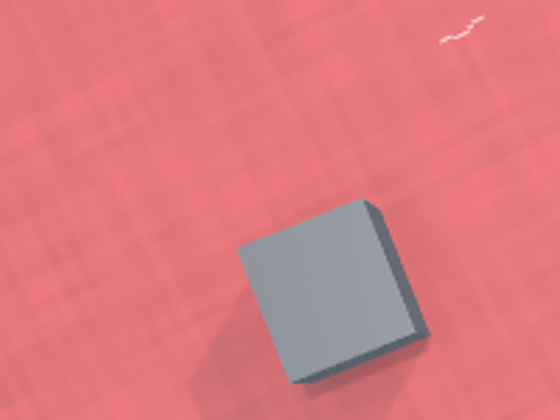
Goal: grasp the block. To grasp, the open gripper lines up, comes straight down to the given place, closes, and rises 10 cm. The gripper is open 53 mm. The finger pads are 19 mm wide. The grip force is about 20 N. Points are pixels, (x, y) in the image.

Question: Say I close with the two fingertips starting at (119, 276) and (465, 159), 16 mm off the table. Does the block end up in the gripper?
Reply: No.
